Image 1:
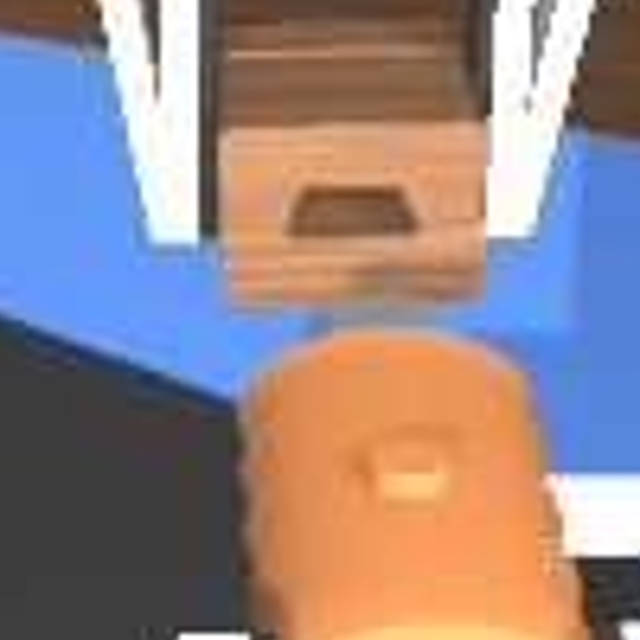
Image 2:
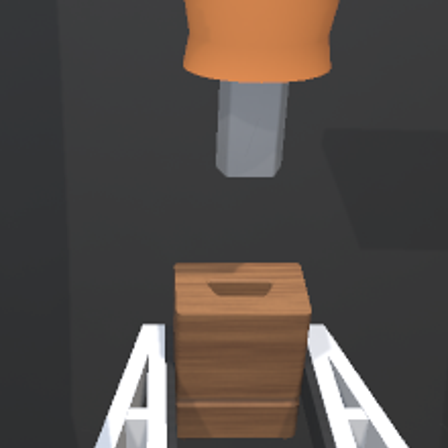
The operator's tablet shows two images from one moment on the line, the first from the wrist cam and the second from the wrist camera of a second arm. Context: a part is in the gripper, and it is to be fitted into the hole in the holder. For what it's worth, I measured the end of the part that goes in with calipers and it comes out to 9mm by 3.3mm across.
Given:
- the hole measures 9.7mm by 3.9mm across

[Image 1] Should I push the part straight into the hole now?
Yes. It's lined up and straight, so guide it straight in.
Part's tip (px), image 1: (368, 317)
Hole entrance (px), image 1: (351, 215)
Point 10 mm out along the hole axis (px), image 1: (360, 266)
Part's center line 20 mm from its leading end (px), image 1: (389, 444)
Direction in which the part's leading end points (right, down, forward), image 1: [-0.01, -0.50, 0.87]
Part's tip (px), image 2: (249, 171)
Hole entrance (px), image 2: (240, 287)
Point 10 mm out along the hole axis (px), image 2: (245, 229)
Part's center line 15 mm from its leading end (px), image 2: (256, 64)
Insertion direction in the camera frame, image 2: [-0.02, 0.79, 0.62]
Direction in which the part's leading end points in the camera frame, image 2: [-0.02, 0.79, 0.62]
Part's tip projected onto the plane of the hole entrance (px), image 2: (240, 287)
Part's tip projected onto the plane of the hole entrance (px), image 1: (351, 215)
